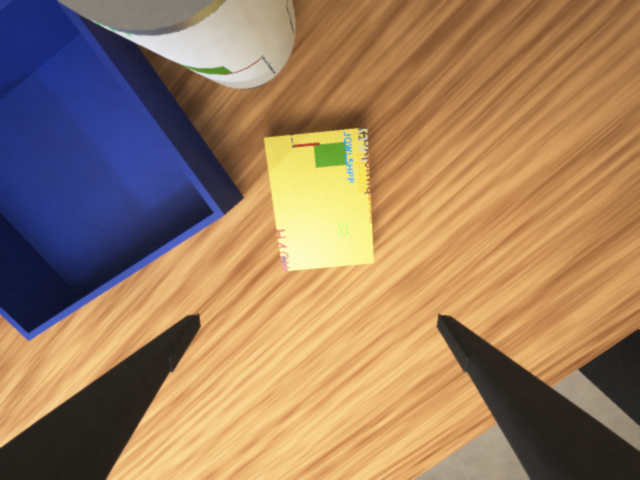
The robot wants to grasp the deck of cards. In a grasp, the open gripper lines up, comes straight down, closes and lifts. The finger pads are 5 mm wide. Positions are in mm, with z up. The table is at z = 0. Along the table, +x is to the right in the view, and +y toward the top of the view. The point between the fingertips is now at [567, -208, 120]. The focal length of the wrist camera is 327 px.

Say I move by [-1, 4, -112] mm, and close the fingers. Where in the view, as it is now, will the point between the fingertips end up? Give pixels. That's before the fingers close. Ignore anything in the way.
[317, 223]

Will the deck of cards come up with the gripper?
Yes

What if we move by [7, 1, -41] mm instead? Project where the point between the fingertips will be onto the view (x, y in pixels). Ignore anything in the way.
[334, 270]

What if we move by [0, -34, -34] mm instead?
[319, 343]

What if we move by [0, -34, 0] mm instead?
[318, 397]

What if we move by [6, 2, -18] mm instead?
[334, 290]

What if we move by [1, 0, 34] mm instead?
[322, 396]

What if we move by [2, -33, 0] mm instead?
[324, 396]

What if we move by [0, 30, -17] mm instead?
[318, 222]

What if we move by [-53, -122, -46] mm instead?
[229, 456]
